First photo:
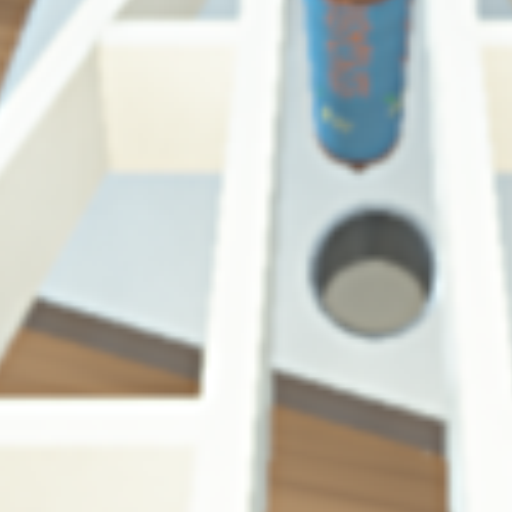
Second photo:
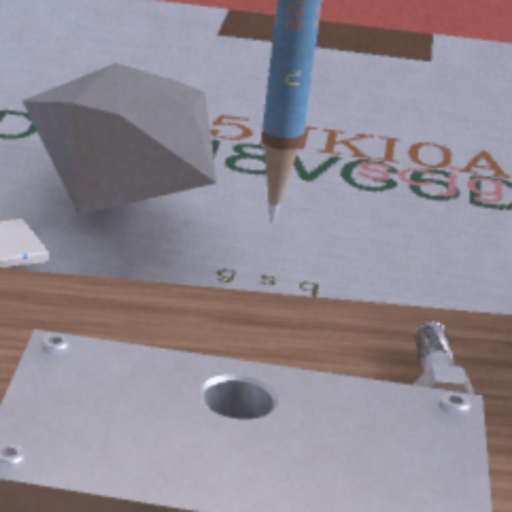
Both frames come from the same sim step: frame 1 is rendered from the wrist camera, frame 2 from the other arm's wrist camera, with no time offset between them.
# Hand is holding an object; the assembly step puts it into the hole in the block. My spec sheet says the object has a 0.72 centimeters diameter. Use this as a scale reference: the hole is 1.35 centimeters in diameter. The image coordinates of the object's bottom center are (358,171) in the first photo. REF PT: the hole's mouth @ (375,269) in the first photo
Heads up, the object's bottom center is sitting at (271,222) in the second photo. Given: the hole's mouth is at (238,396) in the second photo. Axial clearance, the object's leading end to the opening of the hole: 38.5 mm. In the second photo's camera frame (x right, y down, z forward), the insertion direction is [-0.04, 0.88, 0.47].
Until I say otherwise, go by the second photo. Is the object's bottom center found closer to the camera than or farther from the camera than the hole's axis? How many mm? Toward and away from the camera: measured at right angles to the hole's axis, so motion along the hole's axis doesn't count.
closer, 1 mm
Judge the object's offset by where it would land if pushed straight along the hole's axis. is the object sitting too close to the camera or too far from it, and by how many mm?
too close to the camera, 1 mm
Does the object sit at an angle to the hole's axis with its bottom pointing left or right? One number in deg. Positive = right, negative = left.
0
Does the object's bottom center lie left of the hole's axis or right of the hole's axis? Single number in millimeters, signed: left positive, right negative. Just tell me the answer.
-2
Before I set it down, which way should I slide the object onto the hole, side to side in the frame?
Left
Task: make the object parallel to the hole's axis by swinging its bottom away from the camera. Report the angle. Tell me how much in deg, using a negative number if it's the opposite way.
0
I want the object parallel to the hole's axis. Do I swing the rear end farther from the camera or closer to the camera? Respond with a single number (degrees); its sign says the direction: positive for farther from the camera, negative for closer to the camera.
0
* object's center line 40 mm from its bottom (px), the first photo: (358,35)
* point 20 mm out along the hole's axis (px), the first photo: (377,232)
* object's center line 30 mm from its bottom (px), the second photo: (291,64)
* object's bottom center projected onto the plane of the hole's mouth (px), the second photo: (249,401)
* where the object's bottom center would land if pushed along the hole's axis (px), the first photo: (358,254)
